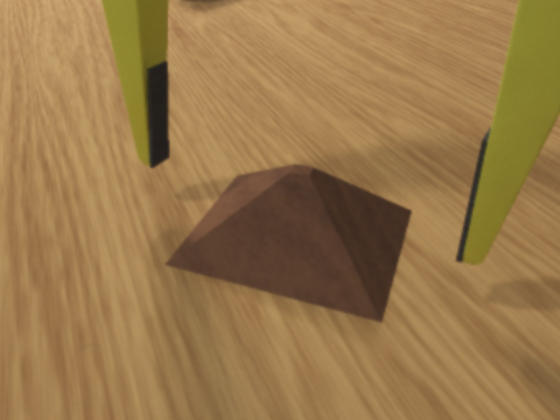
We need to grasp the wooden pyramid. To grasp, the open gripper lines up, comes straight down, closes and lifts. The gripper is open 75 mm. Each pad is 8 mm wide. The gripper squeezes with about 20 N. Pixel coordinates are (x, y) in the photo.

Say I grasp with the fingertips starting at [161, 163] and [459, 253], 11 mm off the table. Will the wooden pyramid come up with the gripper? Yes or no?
No
